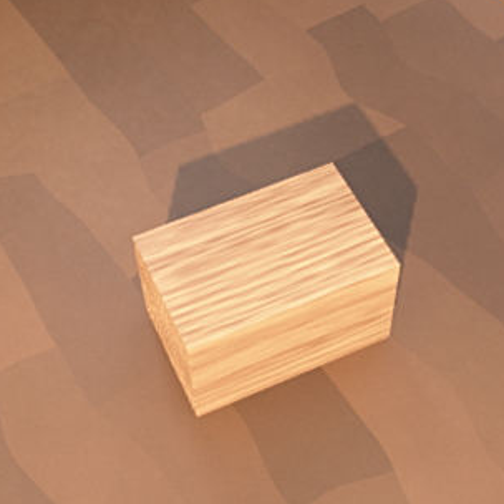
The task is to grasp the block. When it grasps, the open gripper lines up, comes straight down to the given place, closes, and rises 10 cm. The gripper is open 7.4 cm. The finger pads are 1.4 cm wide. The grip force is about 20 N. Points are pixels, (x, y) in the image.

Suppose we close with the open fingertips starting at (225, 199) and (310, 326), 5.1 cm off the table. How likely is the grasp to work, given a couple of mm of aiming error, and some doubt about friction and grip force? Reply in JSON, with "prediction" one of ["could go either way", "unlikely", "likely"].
{"prediction": "likely"}
